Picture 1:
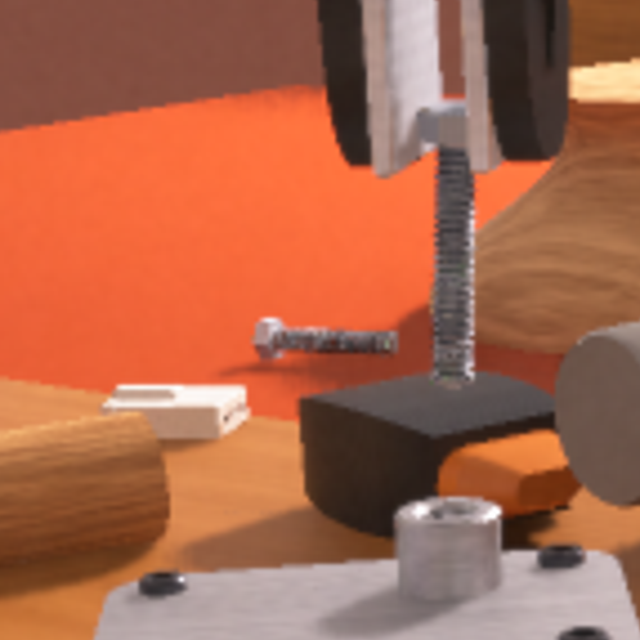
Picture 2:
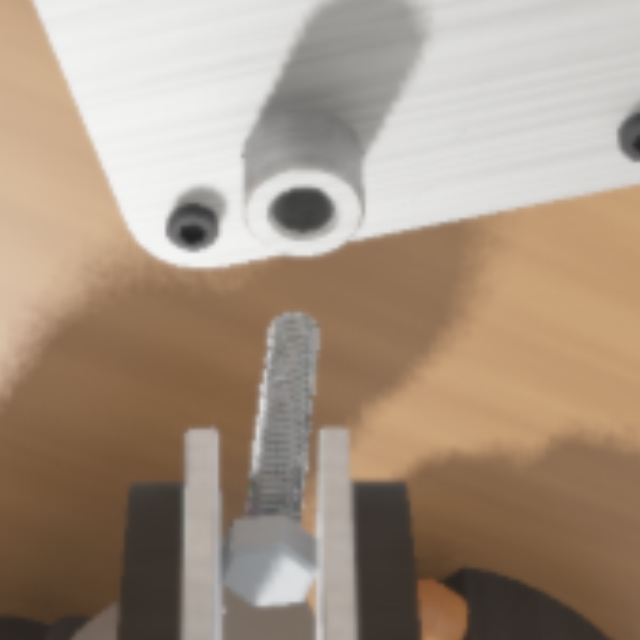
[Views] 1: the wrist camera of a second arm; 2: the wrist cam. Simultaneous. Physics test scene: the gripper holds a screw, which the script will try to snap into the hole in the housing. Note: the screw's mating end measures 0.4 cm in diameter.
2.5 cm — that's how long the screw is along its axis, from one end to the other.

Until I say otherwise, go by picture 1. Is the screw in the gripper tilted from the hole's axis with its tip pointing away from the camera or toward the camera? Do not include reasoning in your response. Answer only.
Away
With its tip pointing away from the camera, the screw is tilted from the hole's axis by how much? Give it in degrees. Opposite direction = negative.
3
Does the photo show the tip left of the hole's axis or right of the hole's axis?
Right
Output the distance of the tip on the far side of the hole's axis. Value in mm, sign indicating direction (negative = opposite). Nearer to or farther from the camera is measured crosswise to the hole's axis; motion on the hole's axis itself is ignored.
1.1
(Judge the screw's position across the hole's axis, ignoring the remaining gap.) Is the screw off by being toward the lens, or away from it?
Away from the lens, 1.1 mm.
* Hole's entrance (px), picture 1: (446, 509)
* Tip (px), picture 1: (451, 381)
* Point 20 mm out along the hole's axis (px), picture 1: (433, 299)
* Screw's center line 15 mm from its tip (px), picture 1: (454, 221)
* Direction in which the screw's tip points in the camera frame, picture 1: [-0.01, 0.90, 0.44]
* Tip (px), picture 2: (294, 329)
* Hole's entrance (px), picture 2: (303, 213)
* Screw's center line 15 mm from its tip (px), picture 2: (278, 469)
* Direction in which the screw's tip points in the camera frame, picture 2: [0.09, -0.66, 0.75]
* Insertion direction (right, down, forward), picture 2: [0.00, -0.69, 0.72]
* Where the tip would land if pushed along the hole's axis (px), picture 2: (292, 226)
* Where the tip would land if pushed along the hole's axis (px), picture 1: (459, 506)
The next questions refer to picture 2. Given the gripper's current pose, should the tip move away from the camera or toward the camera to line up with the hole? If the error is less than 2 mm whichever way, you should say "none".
none
